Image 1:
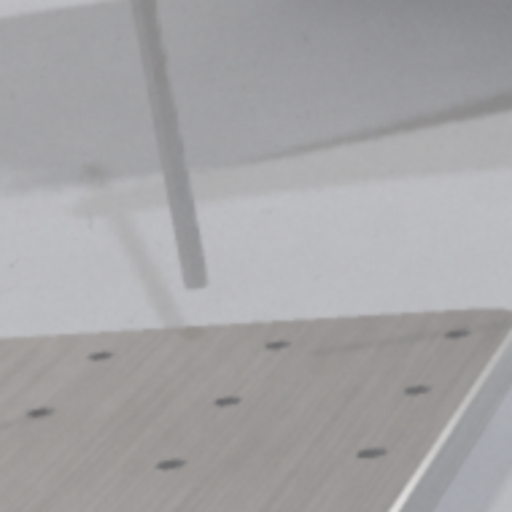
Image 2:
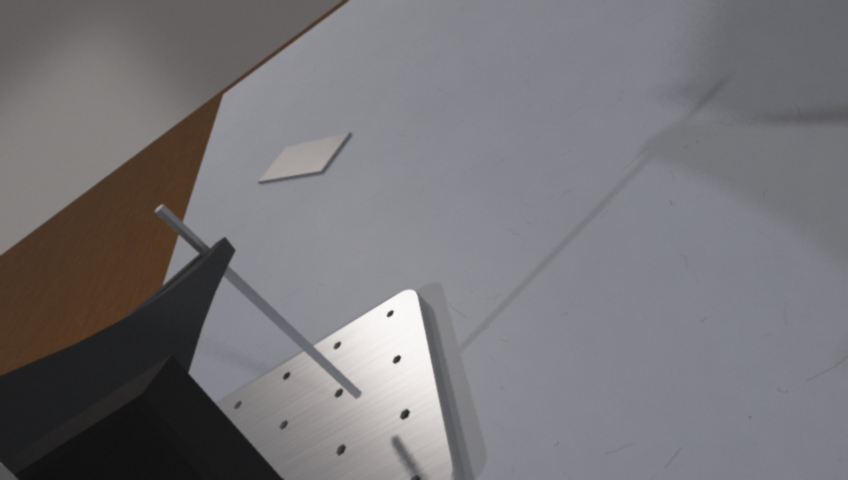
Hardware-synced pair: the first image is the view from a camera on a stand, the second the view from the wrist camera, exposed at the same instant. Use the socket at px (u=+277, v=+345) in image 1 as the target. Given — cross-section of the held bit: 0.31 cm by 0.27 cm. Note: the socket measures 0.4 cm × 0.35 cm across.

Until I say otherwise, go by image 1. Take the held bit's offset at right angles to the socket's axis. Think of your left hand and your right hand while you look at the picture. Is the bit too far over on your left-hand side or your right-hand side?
It's too far over on the left-hand side.
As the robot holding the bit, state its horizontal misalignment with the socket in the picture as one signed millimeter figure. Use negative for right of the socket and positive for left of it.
+8.8 mm
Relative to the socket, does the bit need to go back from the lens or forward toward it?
Back from the lens, 7.2 mm.
